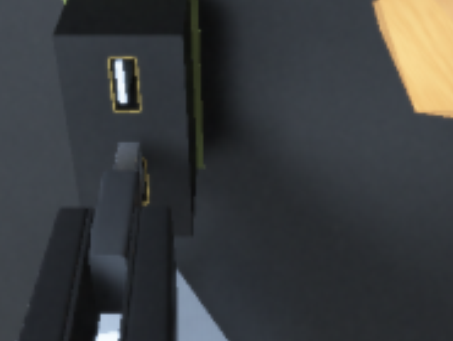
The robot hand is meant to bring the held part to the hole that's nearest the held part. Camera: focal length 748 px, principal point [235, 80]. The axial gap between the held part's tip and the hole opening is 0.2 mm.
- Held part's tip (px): [131, 163]
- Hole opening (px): [134, 181]
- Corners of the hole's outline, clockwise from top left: [120, 159], [144, 159], [148, 202], [125, 202]
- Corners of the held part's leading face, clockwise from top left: [119, 141], [140, 141], [144, 184], [123, 184]
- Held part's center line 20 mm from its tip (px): [120, 231]
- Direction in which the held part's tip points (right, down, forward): [0.00, -0.56, 0.83]
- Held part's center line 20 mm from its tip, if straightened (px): [120, 231]
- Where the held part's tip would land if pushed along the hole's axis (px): [131, 163]
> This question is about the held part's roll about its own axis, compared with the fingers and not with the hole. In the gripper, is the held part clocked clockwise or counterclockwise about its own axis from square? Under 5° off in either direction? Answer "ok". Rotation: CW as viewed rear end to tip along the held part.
ok
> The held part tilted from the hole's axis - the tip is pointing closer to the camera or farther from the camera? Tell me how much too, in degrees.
0°
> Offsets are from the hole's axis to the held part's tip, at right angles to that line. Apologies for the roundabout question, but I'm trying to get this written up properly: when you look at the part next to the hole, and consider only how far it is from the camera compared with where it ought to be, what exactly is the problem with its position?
It's too close to the camera
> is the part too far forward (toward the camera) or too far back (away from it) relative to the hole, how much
too far forward, 5.0 mm
